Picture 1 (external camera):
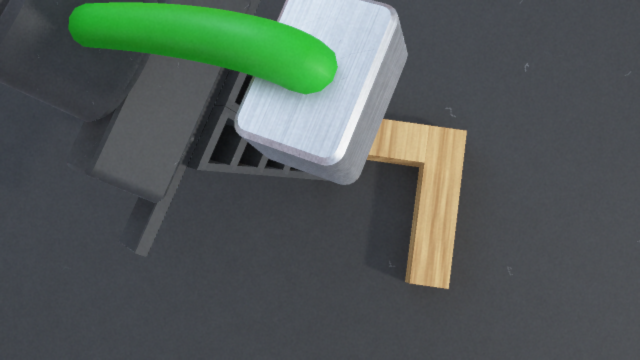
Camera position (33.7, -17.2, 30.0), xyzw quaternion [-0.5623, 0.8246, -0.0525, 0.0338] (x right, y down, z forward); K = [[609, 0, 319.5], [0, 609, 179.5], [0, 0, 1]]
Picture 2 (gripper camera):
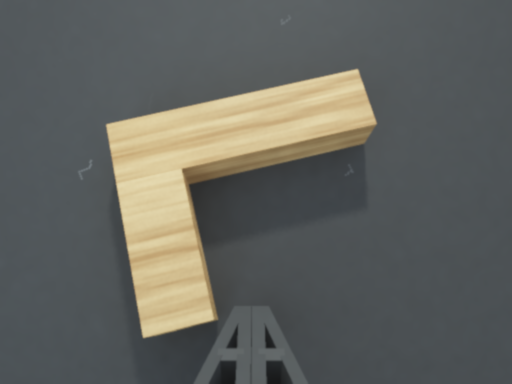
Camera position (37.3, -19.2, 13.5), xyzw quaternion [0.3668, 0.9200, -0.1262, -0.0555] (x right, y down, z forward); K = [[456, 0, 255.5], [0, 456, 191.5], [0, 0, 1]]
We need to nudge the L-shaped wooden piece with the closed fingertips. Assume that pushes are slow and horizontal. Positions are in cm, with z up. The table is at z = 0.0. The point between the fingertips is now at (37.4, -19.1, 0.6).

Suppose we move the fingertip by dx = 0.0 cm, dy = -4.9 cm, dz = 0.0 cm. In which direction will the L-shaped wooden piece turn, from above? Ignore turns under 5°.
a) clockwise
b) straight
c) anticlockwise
a
